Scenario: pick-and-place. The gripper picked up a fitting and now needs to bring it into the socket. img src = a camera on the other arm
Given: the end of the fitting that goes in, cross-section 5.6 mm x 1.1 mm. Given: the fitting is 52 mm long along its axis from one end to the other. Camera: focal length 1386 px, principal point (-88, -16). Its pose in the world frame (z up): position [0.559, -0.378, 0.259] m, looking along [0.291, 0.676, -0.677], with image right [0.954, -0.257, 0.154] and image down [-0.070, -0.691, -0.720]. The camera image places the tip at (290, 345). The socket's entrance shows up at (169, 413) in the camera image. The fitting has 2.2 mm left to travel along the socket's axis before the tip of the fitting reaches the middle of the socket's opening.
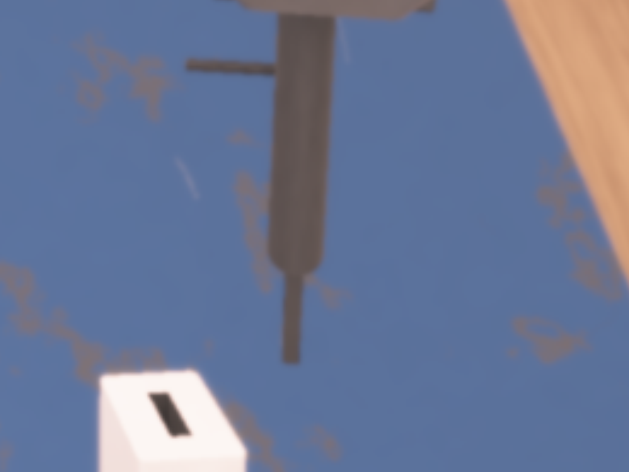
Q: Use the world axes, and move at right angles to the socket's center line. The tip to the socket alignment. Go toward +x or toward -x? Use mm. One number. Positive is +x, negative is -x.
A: -10.1

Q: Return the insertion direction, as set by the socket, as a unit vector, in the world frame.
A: [0.00, -0.56, -0.83]

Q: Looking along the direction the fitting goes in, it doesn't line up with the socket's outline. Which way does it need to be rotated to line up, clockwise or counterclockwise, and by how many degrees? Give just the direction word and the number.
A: counterclockwise 20

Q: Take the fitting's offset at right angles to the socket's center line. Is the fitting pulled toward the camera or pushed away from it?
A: pushed

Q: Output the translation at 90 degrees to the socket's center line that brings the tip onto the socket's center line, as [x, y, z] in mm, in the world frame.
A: [-10.1, -1.7, 1.1]

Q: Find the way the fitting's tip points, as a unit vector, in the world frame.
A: [0.01, -0.52, -0.85]

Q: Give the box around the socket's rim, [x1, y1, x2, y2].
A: [145, 391, 194, 437]

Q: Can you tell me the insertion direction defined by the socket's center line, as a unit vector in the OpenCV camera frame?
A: [0.02, 0.98, 0.18]

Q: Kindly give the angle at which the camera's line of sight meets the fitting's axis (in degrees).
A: 63°

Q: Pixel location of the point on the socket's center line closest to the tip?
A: (169, 381)

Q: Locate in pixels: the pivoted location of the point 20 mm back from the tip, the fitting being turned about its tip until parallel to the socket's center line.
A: (301, 57)

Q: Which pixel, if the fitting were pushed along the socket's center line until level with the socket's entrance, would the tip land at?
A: (289, 376)

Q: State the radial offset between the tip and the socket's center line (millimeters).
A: 10.3 mm
